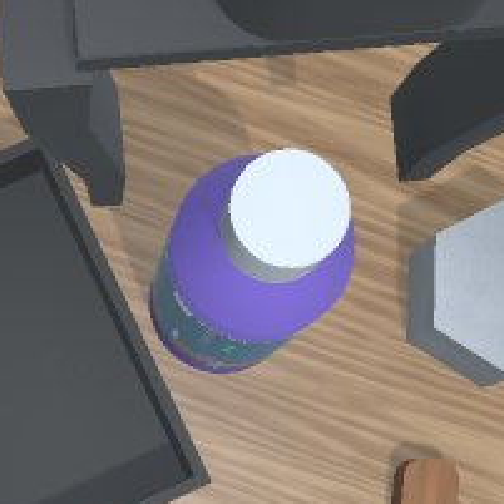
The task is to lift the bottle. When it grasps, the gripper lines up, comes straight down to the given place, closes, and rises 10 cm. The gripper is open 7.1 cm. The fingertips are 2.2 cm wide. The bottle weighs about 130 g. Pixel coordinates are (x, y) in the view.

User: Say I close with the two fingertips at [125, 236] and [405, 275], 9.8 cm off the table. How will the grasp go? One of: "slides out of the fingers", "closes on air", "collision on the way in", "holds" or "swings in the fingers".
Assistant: holds
